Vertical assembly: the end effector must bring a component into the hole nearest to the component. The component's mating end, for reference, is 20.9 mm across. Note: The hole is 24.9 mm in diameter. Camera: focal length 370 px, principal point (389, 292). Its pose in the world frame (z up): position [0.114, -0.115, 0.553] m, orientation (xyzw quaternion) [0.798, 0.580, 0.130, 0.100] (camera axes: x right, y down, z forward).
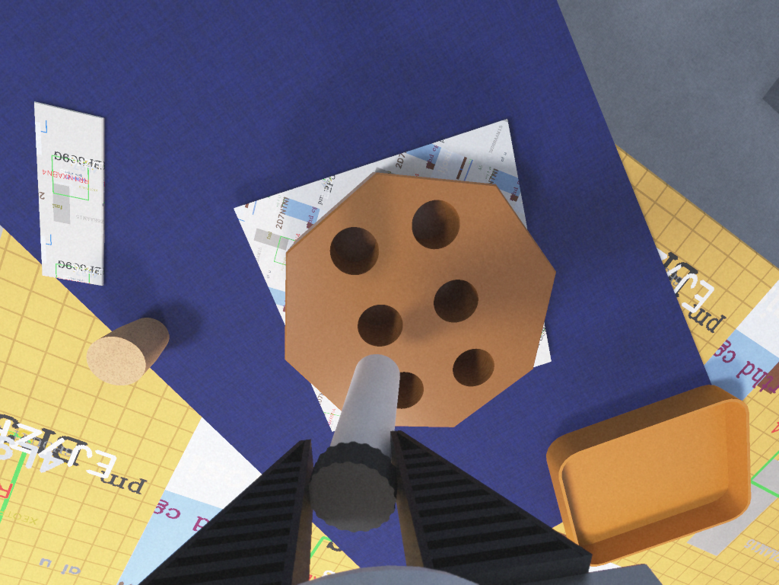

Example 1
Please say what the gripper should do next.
Swing the component's rear end 9.8 degrees to the right, pivoting on its tip. Shift the component 5 mm to the right and 8 mm toward the viewer. Then push it straight in.
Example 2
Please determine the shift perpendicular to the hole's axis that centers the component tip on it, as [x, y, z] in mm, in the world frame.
[-7.2, 6.2, 0.0]
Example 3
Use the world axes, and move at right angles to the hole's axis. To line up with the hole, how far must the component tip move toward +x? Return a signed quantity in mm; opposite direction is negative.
-7
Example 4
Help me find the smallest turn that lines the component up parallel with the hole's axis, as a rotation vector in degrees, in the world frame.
[-9, 3, 0]
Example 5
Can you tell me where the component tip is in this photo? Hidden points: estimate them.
(377, 373)
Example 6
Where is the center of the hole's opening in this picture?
(380, 325)
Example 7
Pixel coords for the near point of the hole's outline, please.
(377, 304)
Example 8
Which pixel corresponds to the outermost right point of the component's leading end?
(397, 372)
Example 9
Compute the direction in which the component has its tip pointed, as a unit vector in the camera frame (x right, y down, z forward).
[0.08, -0.31, 0.95]
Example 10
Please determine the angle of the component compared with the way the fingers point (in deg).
12.3 degrees
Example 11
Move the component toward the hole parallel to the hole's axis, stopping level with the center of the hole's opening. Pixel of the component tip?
(373, 340)
